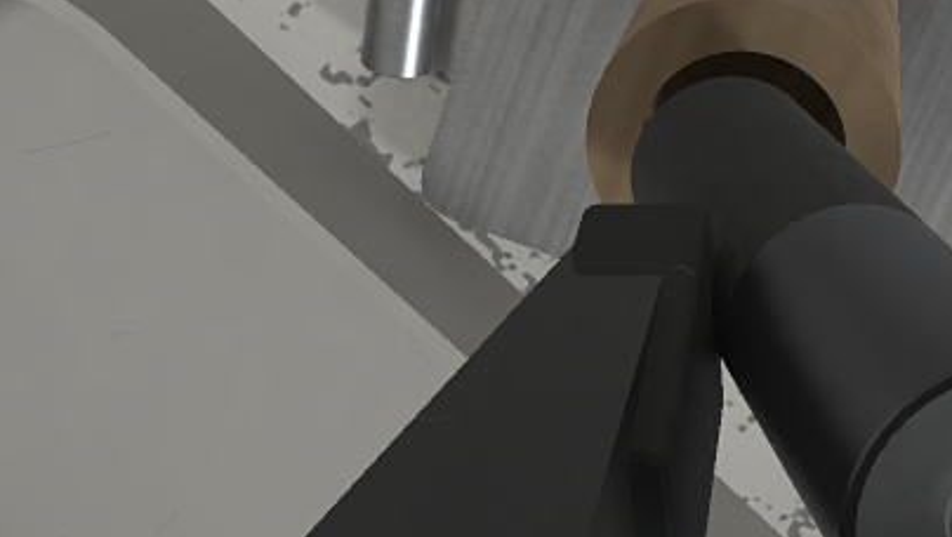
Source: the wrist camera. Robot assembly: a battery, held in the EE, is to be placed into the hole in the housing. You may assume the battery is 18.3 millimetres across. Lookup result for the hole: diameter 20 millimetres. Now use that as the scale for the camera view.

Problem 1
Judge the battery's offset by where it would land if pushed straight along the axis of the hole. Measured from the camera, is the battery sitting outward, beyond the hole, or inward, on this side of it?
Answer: Outward
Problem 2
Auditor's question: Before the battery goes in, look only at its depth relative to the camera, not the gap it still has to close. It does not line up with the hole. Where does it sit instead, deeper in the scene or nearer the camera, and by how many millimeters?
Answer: Deeper in the scene, 0.6 mm
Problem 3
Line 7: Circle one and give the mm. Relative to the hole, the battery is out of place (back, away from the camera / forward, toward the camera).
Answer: Back, away from the camera, 0.6 mm
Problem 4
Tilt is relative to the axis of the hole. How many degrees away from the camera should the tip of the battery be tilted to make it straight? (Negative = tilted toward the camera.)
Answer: -9°
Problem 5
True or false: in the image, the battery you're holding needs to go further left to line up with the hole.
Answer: False
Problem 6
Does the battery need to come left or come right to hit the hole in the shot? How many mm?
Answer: Right, 1.2 mm
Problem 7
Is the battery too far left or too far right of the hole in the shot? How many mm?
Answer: Left, 1.2 mm
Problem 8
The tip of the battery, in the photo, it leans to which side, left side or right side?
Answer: left
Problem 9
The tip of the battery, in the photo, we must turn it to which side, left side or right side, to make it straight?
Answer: right
